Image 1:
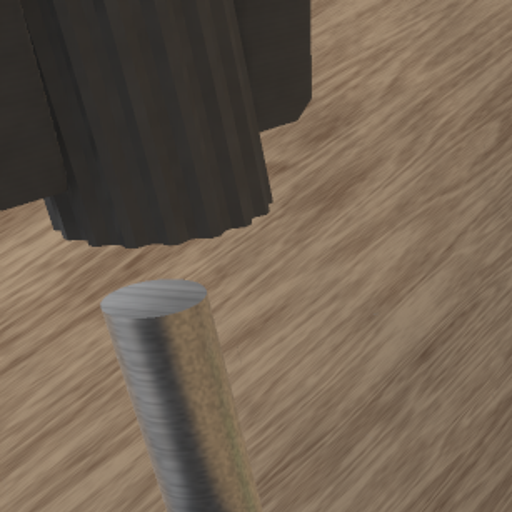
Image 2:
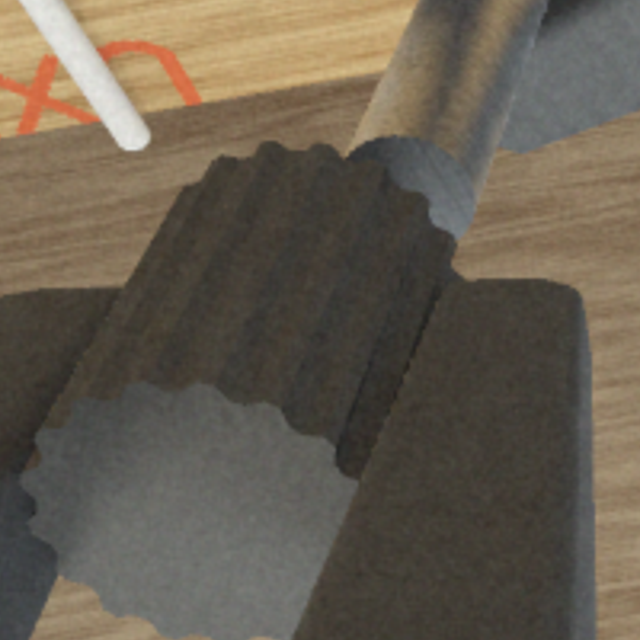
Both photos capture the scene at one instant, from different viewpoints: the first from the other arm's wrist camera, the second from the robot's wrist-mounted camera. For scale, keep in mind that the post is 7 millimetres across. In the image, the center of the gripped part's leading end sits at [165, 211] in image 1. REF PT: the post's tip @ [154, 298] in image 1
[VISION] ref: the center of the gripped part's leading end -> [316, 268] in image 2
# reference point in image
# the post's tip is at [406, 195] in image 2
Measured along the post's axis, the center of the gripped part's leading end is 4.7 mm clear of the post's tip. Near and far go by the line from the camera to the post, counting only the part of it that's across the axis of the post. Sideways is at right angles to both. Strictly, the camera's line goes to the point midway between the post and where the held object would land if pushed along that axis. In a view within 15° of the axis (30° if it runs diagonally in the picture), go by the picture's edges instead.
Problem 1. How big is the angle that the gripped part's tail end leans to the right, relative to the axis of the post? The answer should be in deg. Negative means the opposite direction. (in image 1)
0

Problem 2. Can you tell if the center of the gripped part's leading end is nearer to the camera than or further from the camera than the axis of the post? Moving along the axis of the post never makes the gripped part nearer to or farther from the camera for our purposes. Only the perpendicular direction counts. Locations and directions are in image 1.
Further

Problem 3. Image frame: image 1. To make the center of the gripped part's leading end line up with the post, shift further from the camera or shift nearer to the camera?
Nearer

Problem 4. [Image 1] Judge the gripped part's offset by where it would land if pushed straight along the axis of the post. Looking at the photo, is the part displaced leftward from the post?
No

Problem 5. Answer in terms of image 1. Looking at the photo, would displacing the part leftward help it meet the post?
Yes

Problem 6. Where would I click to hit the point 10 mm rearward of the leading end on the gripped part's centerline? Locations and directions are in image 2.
[261, 390]

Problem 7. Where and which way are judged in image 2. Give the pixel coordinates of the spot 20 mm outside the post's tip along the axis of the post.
[306, 439]

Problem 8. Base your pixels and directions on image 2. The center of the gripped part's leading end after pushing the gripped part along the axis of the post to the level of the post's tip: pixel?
[339, 218]

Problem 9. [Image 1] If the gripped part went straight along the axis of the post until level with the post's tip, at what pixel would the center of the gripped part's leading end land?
[183, 277]
